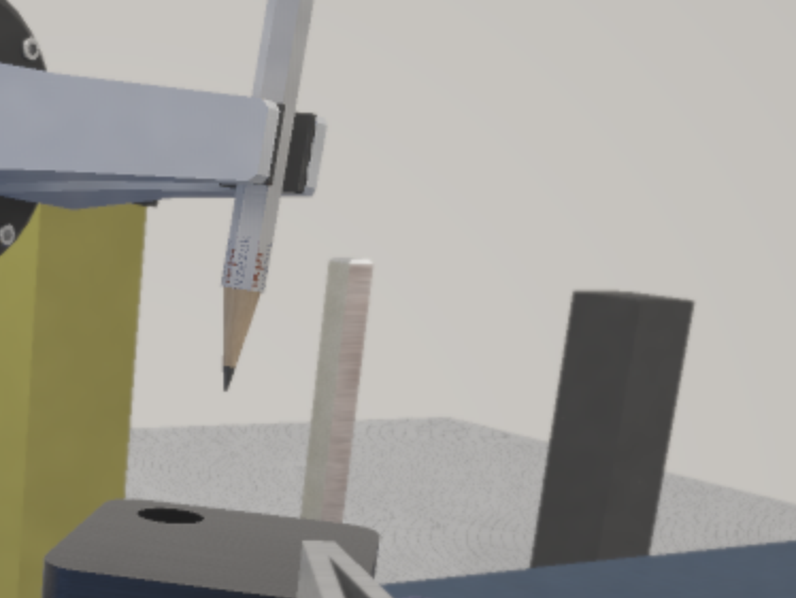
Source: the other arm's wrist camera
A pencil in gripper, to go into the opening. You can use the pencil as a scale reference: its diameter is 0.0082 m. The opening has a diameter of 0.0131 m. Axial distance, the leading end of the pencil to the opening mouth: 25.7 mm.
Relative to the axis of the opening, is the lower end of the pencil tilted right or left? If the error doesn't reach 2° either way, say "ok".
left

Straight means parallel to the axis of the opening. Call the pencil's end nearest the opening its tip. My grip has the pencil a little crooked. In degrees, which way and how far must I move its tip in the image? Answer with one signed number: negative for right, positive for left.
-4°

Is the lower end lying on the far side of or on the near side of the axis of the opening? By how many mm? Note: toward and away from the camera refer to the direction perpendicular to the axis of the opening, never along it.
near side, 6.1 mm

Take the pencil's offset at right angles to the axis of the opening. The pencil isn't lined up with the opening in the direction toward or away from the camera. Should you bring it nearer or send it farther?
Farther

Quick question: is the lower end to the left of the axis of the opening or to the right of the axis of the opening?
right

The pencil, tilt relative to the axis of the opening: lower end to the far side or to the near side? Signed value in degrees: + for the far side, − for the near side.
-5

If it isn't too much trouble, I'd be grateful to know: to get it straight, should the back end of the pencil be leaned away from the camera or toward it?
Toward

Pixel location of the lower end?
x=225, y=391

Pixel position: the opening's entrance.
x=170, y=515

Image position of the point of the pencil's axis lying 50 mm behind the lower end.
x=271, y=112

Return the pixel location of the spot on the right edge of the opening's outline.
x=204, y=518

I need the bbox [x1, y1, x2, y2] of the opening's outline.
[137, 508, 204, 523]

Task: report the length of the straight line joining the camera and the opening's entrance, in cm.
29.4 cm

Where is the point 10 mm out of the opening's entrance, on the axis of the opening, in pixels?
x=174, y=465

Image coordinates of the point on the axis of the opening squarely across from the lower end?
x=181, y=383

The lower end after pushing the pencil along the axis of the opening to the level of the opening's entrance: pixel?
x=212, y=526
